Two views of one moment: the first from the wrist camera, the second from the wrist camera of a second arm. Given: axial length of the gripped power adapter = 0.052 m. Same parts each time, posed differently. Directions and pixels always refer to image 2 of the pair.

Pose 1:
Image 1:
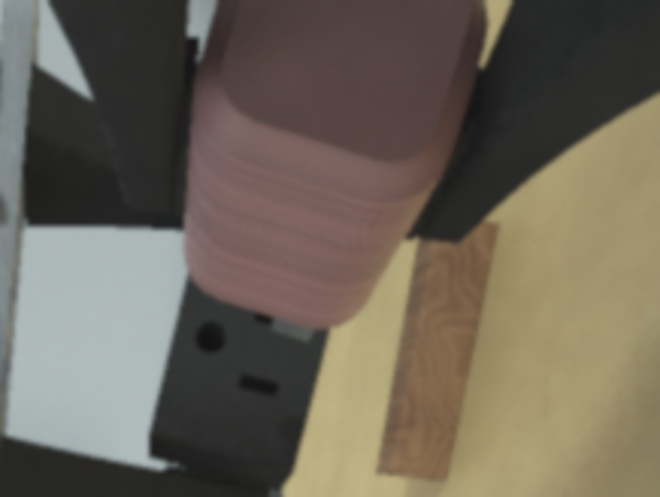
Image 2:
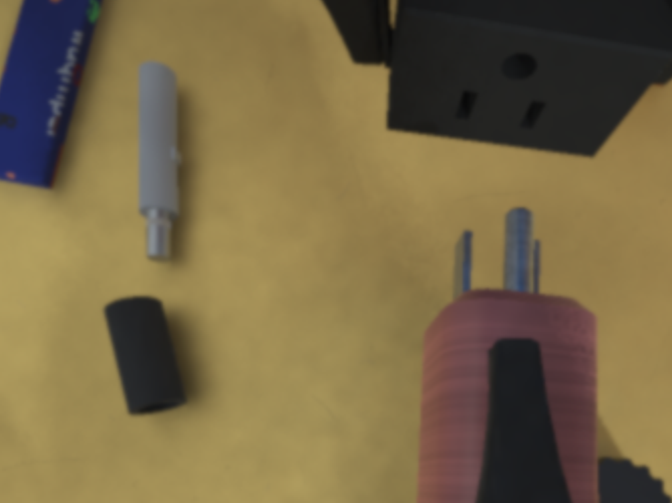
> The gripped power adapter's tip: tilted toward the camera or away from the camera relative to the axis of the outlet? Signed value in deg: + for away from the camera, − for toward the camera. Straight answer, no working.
0
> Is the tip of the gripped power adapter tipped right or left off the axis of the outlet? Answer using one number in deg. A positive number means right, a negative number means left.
0
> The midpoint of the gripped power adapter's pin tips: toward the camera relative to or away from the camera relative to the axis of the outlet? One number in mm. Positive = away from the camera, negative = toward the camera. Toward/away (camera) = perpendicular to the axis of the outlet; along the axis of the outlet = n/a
2.5
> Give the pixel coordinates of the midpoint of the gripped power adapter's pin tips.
(506,228)
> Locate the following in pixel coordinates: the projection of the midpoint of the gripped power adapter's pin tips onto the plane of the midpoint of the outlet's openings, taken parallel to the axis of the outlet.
(509,101)

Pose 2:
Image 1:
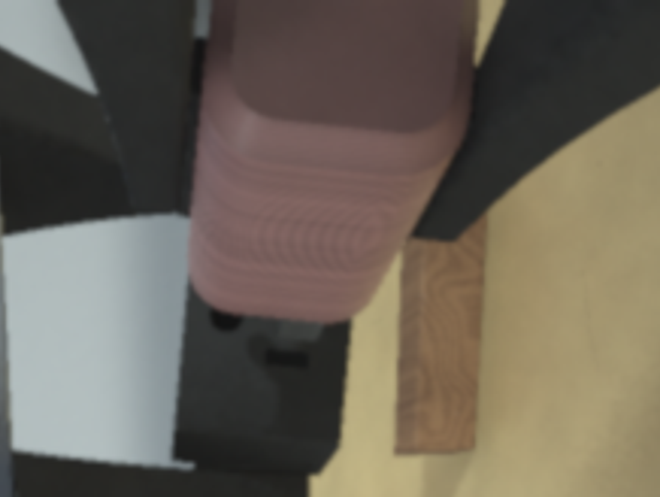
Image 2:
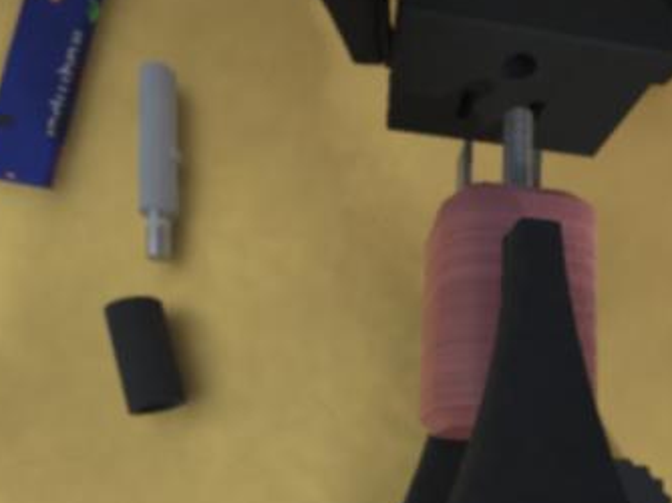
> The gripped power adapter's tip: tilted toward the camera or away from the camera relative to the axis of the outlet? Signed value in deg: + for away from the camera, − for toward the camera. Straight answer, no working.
0
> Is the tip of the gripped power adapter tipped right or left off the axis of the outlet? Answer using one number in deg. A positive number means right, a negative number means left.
0
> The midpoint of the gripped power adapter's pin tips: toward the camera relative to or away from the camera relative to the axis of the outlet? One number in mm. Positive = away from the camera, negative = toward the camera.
0.0
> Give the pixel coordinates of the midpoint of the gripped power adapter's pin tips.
(507,136)
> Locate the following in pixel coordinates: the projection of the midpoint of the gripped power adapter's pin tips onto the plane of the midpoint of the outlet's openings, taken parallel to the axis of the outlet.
(508,91)
